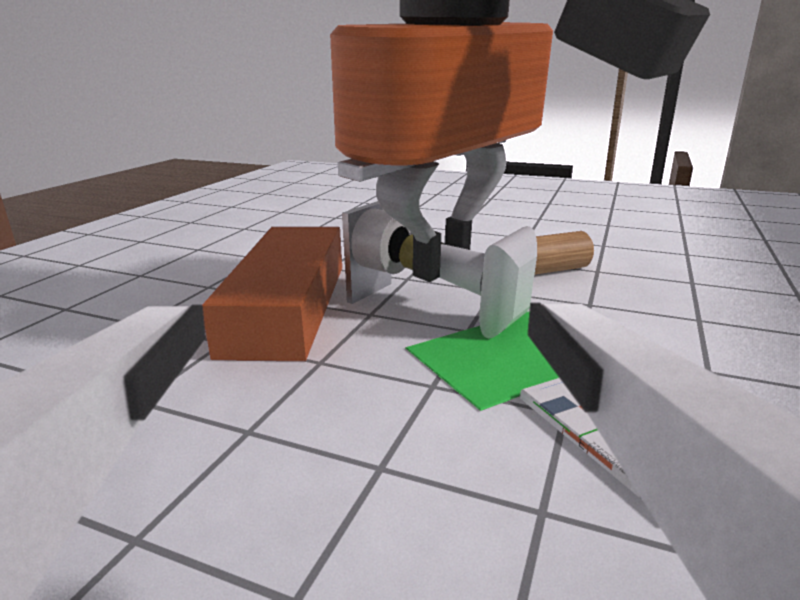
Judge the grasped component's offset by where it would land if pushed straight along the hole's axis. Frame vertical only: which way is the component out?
Toward the bottom
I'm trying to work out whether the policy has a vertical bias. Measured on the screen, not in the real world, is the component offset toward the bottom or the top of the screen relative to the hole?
Bottom
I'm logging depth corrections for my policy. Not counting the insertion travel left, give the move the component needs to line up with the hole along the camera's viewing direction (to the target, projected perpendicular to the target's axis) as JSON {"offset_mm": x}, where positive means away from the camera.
{"offset_mm": -4.6}
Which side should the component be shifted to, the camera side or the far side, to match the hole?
The camera side, 4.6 mm.
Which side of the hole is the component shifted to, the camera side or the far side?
The far side, 4.6 mm.
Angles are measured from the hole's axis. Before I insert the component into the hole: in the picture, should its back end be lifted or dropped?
Lifted
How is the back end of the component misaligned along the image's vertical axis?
Tilted down
